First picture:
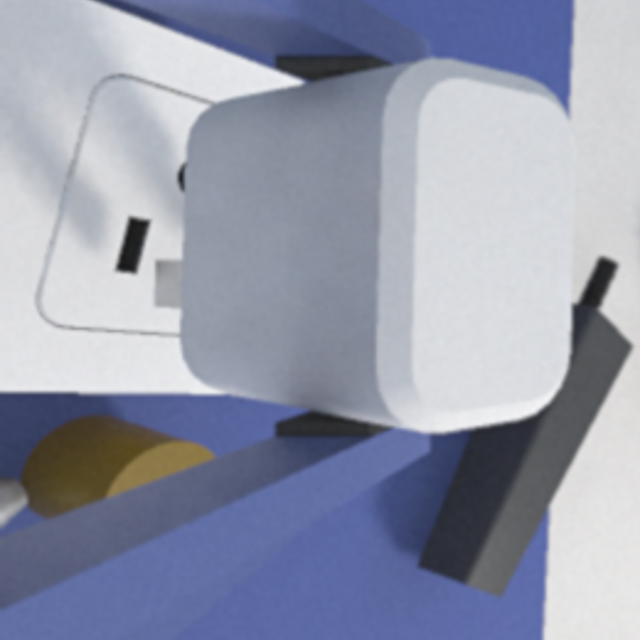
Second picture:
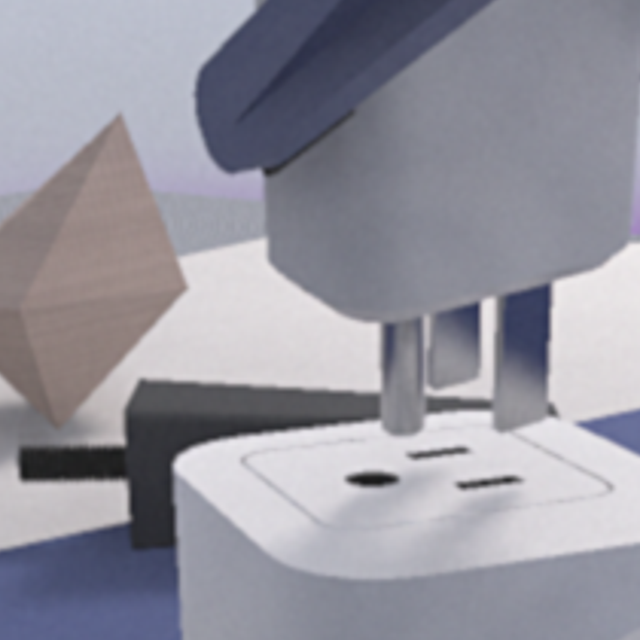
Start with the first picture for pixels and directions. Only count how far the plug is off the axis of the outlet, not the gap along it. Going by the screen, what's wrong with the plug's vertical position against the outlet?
It's low
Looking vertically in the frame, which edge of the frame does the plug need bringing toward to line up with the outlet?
The top edge
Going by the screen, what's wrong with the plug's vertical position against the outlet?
It's low
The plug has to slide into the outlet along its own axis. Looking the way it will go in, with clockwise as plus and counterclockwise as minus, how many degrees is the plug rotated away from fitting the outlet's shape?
-8.6°
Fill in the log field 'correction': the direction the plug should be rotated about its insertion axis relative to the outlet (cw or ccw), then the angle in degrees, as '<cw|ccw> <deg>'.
cw 8.6
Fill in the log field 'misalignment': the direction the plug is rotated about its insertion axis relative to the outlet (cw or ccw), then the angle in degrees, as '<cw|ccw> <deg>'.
ccw 8.6
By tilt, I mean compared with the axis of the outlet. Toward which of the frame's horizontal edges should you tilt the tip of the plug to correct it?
Toward the top edge
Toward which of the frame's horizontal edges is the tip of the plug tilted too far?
Toward the bottom edge
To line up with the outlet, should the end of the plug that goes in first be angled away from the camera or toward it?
toward
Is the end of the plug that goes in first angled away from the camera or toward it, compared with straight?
away
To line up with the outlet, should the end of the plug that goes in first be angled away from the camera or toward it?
toward
